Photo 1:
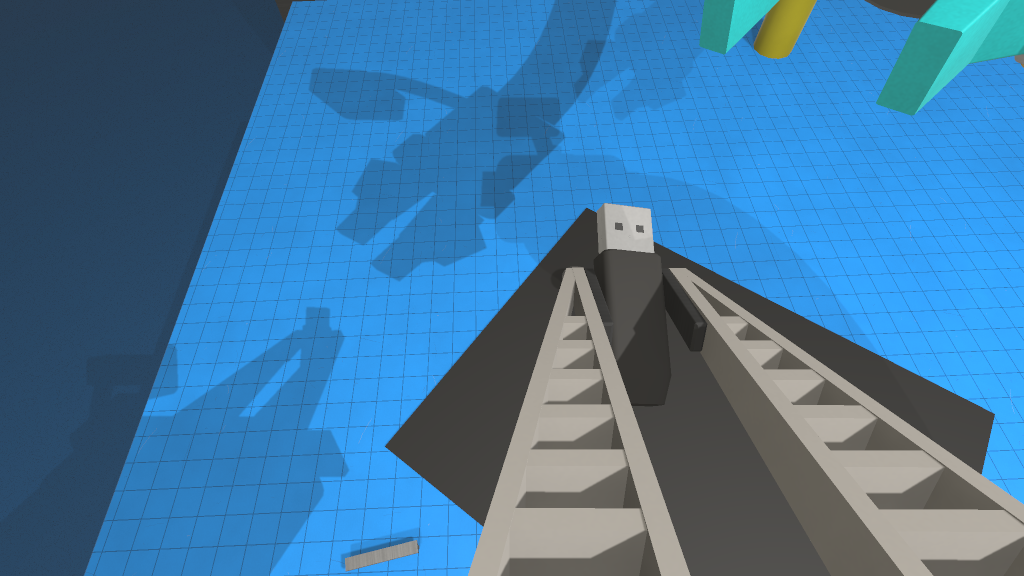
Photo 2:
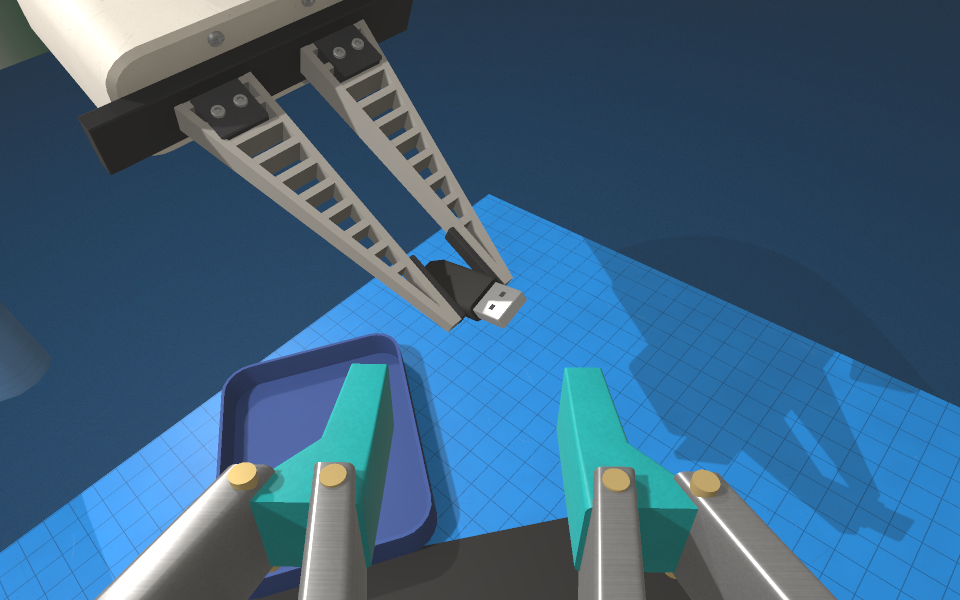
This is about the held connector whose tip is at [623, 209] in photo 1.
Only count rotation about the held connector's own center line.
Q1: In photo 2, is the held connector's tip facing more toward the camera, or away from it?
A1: Toward
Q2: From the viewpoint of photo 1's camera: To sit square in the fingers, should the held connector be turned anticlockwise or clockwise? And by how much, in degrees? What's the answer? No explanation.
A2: Anticlockwise, 14 degrees
